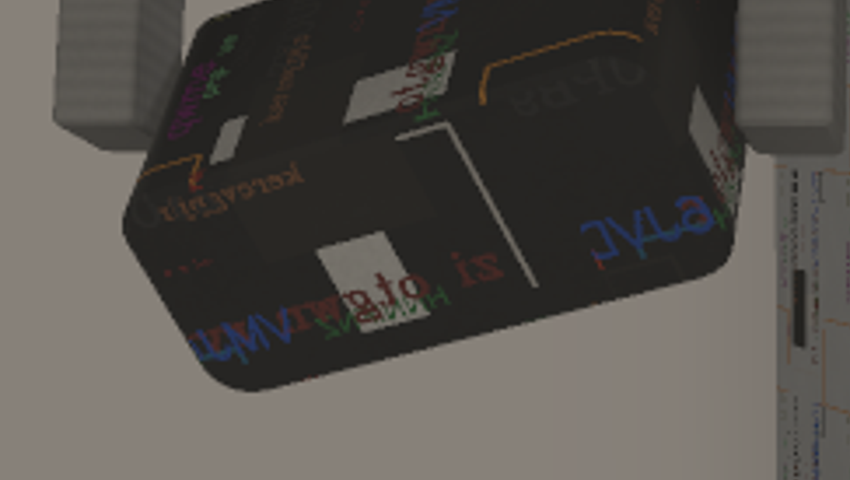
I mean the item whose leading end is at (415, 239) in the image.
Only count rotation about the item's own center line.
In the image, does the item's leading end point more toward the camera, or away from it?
Toward
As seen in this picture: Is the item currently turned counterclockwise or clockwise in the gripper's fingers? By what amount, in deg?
Counterclockwise, 19 degrees
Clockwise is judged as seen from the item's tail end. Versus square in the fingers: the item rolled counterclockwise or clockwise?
Clockwise
